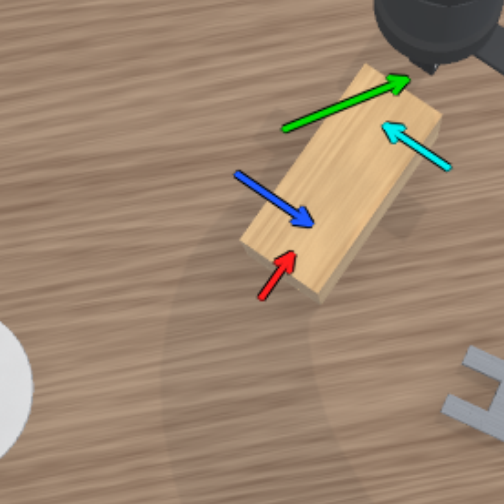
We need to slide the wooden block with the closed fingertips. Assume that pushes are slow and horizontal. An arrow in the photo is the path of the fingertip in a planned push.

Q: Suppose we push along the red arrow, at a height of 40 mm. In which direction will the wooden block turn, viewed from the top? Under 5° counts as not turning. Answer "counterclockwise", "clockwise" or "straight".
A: straight
